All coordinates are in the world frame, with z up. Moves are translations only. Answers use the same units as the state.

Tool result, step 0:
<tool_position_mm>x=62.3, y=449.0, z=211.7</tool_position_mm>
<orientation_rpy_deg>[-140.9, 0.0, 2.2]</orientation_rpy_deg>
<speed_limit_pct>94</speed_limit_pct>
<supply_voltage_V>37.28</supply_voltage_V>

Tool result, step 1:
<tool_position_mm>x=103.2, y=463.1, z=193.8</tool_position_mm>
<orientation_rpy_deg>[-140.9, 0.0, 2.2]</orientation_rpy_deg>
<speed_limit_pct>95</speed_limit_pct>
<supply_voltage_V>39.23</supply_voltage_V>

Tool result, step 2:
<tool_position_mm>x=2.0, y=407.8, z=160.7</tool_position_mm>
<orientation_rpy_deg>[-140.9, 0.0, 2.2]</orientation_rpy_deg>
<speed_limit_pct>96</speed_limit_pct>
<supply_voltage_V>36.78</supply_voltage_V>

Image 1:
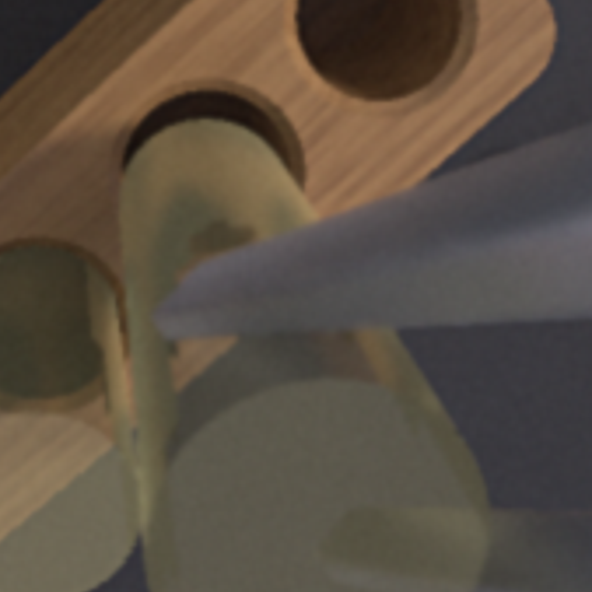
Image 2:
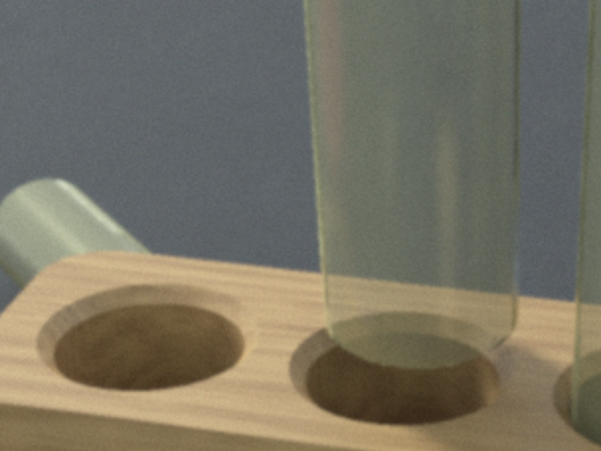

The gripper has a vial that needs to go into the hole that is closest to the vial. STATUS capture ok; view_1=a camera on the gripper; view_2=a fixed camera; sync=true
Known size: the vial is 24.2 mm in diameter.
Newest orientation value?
[-140.9, 0.0, 2.2]

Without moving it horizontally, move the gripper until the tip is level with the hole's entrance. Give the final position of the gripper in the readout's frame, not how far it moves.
x=2.0, y=407.8, z=154.5
